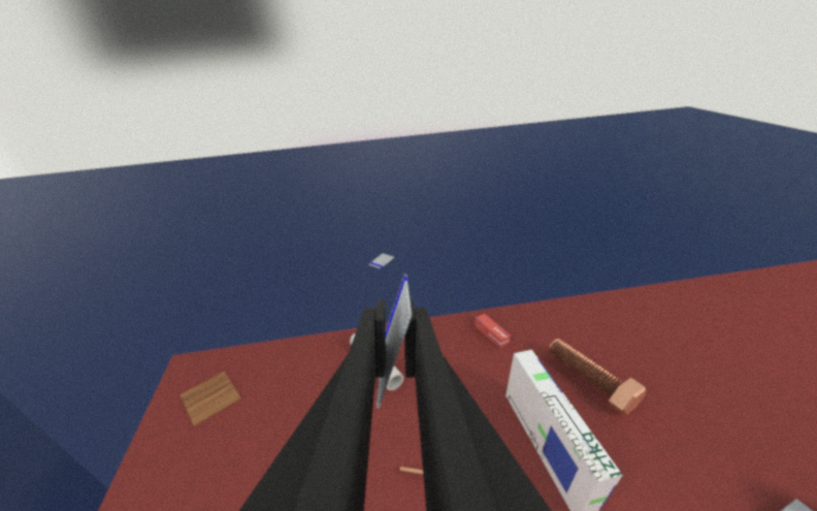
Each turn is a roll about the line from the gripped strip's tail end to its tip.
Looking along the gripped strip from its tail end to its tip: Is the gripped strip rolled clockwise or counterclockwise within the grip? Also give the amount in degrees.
17.5° clockwise

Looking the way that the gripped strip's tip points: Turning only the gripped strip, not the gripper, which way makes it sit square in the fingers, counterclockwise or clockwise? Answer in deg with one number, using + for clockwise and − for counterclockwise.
-17.5

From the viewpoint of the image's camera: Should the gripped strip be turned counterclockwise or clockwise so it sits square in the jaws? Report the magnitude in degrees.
17.5° counterclockwise

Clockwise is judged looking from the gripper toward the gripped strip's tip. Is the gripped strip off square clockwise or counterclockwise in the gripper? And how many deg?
17.5° clockwise
